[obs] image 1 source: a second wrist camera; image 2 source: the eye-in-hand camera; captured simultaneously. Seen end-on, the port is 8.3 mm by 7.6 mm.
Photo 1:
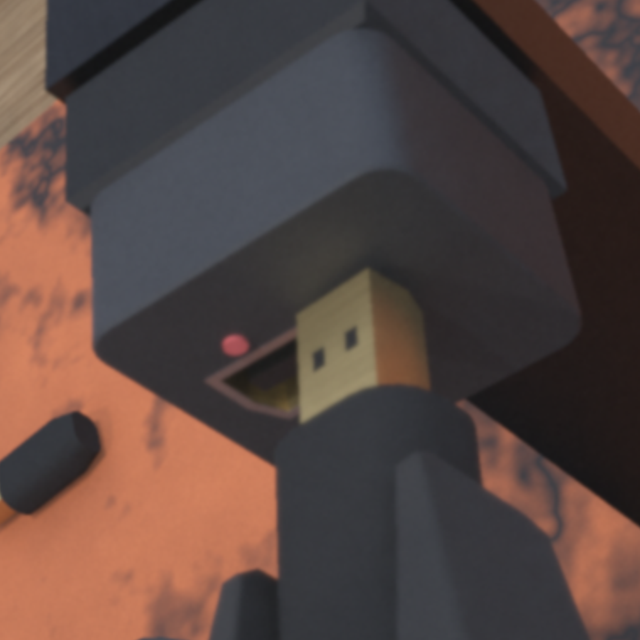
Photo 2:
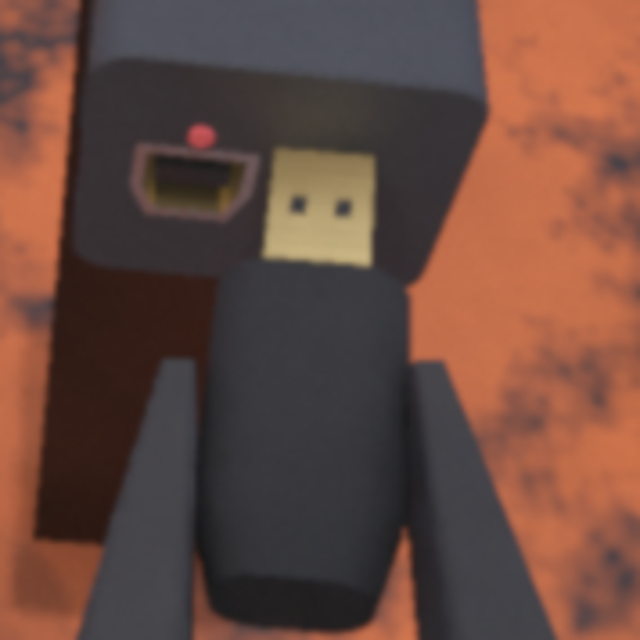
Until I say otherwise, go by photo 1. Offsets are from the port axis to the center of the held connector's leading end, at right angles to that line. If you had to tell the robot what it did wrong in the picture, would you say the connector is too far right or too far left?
I'd say it's too far right.
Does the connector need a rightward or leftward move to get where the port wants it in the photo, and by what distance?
Leftward, 7.0 mm
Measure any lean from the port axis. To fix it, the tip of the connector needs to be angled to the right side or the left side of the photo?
It needs to be angled to the left side.
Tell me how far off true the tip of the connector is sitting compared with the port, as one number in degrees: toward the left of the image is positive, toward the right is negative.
-4°
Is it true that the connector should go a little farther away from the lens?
Yes
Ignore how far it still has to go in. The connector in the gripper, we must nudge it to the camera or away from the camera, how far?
Away from the camera, 8.5 mm.
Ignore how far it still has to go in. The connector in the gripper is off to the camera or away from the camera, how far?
To the camera, 8.5 mm.
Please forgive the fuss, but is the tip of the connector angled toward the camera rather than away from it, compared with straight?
Yes
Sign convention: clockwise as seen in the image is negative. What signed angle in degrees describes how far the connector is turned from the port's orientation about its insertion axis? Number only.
8
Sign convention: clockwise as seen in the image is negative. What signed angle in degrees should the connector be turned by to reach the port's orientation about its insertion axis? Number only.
-8
